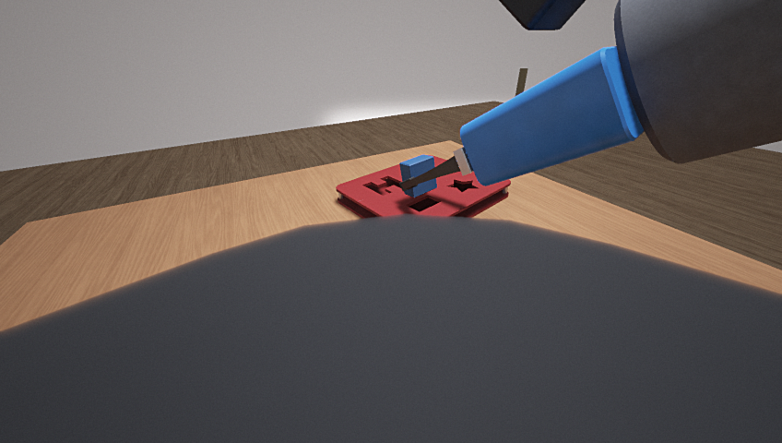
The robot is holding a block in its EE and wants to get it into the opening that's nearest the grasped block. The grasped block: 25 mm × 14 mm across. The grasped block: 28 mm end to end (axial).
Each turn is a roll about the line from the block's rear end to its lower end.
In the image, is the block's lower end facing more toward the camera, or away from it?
Away
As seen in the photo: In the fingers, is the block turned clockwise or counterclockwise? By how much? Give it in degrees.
9.7 degrees clockwise
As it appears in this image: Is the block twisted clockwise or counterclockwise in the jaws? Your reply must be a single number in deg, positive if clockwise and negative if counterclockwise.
+9.7
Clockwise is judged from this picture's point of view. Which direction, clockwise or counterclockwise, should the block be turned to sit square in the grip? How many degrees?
9.7 degrees counterclockwise
